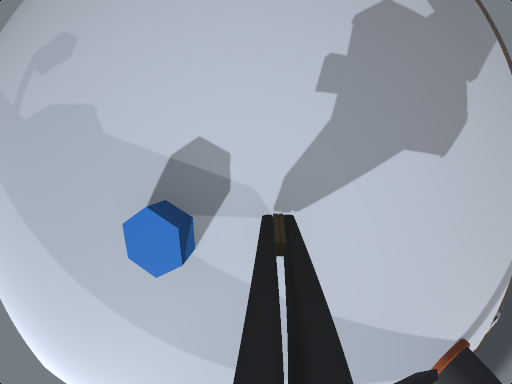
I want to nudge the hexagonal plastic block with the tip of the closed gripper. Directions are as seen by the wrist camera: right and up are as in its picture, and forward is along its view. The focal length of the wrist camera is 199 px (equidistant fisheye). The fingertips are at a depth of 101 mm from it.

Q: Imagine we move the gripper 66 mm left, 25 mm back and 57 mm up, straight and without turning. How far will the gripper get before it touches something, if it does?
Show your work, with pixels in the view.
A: Path of the gripper's tip: [277, 221] to [139, 103]
Height above the table: 8 mm to 27 mm
Nothing is in the way.
Answer: All the way

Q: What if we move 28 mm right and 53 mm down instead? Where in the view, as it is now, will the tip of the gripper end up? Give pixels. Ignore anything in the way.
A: [320, 305]
